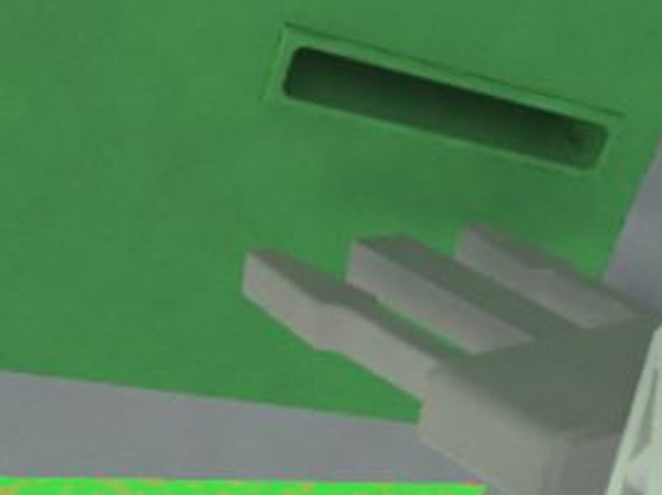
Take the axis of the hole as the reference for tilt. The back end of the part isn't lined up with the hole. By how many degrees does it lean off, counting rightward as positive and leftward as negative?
+28°

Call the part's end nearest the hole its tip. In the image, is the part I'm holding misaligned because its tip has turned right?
No

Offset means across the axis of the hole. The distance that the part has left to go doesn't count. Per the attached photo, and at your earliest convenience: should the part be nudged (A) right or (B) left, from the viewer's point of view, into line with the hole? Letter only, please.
A

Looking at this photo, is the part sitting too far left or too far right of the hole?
It's sitting too far left.

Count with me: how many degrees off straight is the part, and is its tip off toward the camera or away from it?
10 degrees, toward the camera.

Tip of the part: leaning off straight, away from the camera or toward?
Toward

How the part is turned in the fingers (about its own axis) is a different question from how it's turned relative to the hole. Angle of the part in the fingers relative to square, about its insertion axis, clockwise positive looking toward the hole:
-8°

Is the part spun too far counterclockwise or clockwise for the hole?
Counterclockwise

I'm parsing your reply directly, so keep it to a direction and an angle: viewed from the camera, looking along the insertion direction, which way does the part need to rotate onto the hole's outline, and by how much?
clockwise 5°

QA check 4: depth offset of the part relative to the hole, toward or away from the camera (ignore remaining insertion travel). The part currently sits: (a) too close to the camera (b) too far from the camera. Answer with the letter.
b

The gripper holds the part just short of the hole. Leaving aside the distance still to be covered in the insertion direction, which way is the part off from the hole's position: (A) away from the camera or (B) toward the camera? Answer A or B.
A
